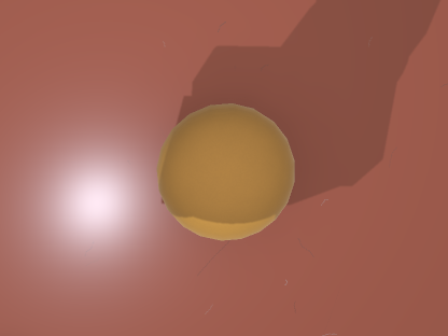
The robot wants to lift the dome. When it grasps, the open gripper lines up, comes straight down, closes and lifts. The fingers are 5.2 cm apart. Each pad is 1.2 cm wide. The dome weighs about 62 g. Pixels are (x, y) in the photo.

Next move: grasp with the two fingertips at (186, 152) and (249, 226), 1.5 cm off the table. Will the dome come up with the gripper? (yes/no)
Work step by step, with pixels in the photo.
Way in: a finger hits the dome at (192, 151).
Answer: no
